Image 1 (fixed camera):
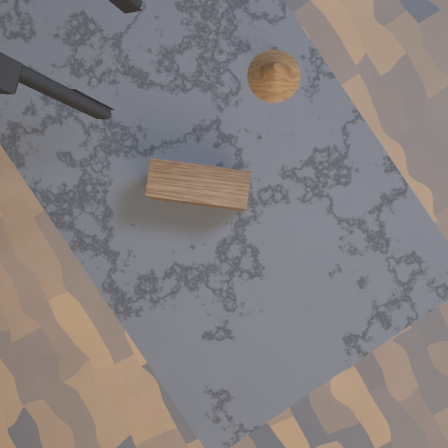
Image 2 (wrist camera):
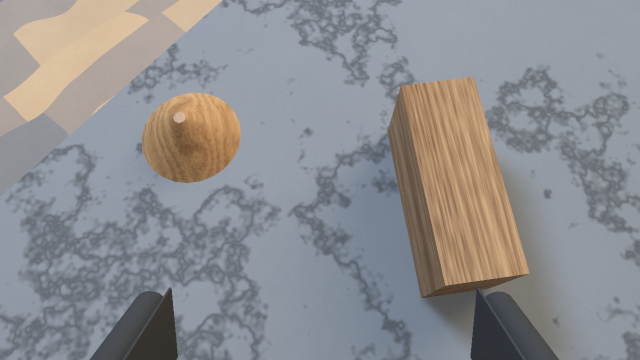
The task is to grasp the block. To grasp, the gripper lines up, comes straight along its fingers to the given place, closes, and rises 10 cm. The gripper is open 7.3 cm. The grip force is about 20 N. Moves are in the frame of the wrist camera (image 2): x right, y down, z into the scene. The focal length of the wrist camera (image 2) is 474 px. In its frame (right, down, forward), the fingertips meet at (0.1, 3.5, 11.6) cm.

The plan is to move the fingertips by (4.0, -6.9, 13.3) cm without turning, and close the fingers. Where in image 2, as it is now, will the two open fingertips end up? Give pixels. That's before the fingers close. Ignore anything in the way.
(329, 115) and (468, 115)

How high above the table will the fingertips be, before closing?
3.6 cm

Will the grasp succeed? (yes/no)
no
